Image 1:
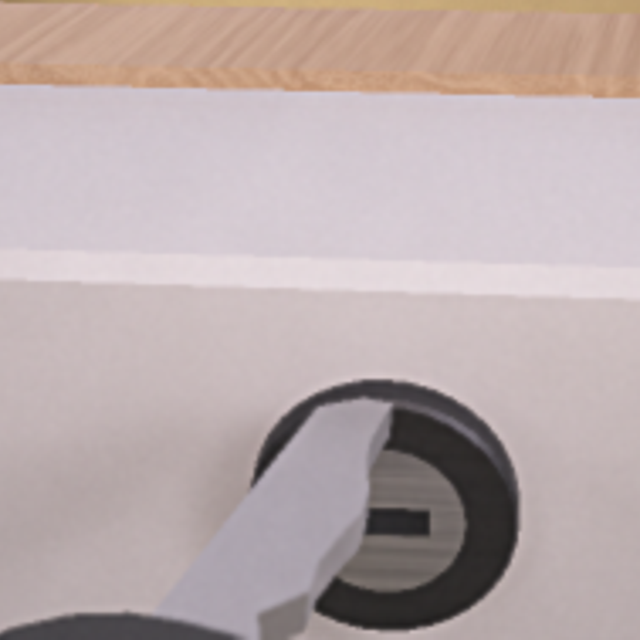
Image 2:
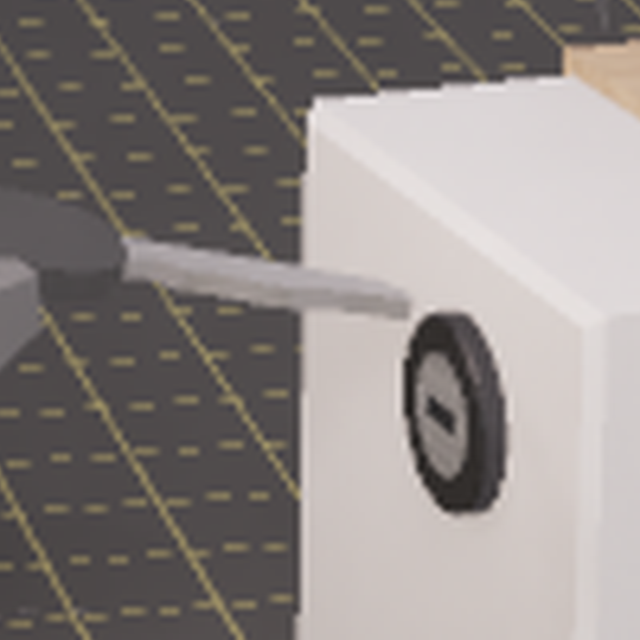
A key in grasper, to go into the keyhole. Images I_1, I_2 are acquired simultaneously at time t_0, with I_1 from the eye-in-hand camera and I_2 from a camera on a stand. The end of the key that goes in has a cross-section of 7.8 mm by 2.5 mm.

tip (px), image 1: [376, 416]
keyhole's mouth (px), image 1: [382, 521]
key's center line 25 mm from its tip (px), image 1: [255, 590]
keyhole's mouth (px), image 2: [441, 415]
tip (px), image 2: [409, 307]
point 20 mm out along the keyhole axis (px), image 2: [271, 437]
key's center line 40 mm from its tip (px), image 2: [48, 247]
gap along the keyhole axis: 4.1 mm
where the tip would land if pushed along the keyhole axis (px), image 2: [444, 303]
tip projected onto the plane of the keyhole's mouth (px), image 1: [380, 383]

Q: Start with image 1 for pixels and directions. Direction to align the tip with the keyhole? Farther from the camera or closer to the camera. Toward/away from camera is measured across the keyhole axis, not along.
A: farther

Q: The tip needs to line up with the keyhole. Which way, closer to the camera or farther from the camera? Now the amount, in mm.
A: farther, 13.0 mm

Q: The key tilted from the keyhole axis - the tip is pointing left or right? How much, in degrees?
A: right, 14 deg

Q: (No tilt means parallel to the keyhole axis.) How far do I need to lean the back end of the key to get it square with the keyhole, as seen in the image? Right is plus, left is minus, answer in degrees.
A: 14°

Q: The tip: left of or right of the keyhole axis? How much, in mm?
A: left, 1.5 mm

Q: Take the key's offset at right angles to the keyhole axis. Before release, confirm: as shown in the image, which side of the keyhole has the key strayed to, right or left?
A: Left

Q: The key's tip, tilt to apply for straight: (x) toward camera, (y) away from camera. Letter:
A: x

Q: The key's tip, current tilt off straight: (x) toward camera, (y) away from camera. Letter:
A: y
